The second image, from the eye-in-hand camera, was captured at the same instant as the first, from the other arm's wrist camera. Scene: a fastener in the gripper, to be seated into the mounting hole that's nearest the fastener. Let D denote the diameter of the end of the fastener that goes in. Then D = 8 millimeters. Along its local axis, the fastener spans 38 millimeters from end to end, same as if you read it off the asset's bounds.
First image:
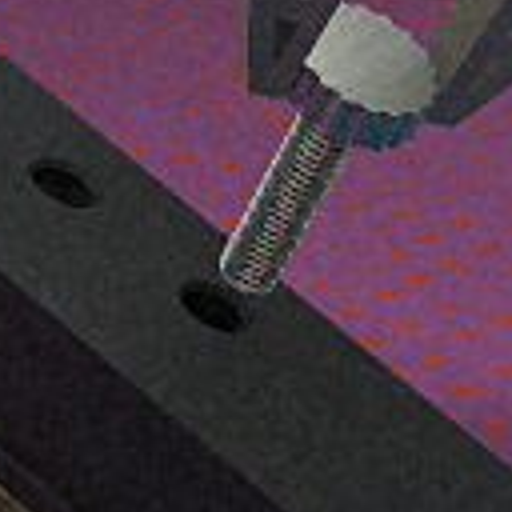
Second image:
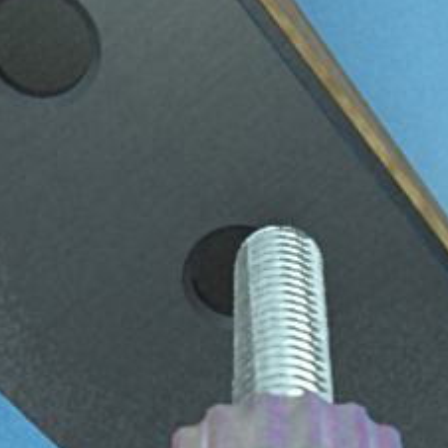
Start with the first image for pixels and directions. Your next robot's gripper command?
Tilt the fastener's rear end 9.9° away from the viewer, pivoting on its tip. Move the fastener 1.5 mm to the left and 4.4 mm toward the viewer. Then slide it straight in.
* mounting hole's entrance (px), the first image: [215, 306]
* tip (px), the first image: [245, 275]
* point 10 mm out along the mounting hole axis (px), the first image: [246, 245]
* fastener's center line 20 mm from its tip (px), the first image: [306, 165]
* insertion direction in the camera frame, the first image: [-0.41, 0.66, 0.64]
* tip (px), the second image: [278, 261]
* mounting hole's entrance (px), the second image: [238, 278]
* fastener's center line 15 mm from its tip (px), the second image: [281, 357]
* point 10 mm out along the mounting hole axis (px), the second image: [243, 322]
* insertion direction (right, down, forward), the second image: [-0.08, -0.50, 0.86]
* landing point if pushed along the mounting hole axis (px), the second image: [275, 247]
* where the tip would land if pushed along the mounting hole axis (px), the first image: [234, 297]
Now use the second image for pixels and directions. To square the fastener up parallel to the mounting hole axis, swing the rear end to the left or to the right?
right
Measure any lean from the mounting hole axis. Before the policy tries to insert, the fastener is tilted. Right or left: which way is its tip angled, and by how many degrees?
Right, 4.8 degrees
